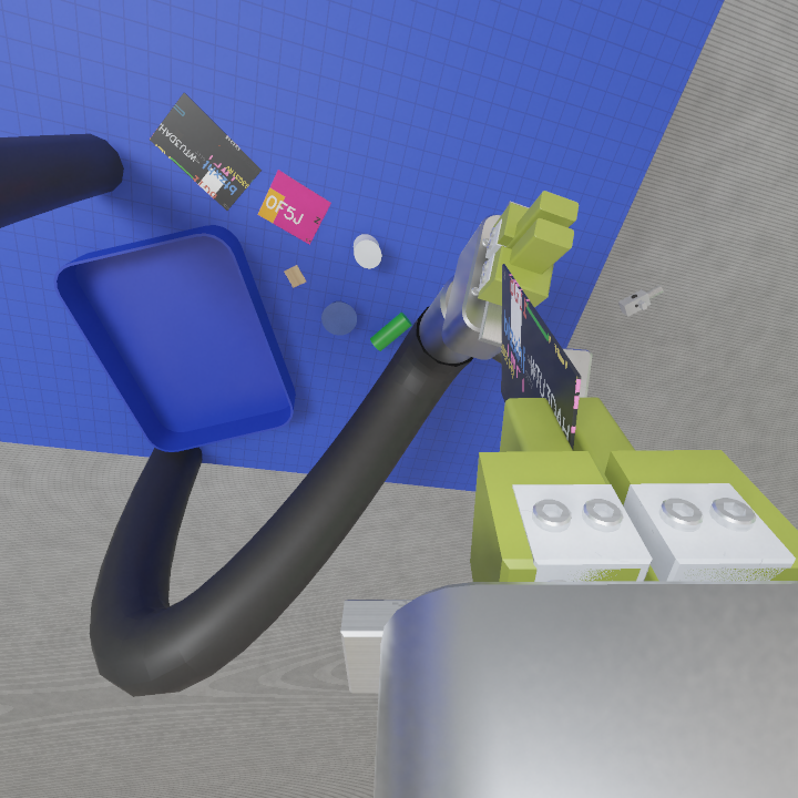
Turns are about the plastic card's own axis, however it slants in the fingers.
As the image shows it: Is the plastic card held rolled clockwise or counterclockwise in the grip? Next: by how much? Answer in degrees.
5° counterclockwise
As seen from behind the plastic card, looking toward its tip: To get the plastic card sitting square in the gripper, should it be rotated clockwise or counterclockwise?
Clockwise
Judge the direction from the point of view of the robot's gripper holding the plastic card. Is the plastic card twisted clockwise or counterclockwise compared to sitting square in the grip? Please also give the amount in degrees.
5° counterclockwise
